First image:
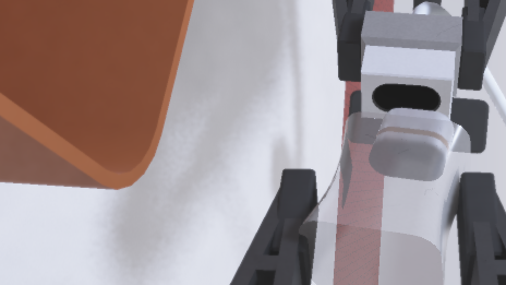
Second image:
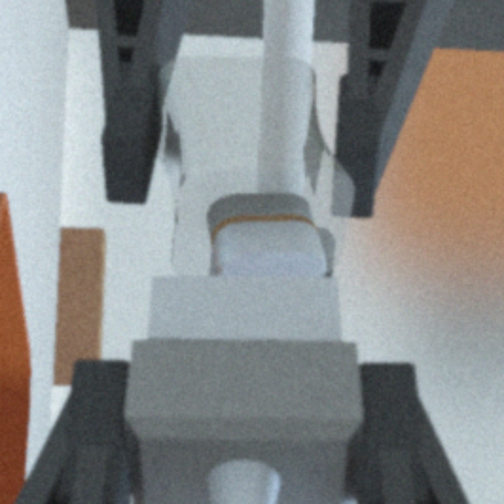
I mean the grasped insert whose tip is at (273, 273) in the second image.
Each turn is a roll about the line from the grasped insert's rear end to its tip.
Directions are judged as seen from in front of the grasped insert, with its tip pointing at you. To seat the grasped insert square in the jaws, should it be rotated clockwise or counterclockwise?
Counterclockwise
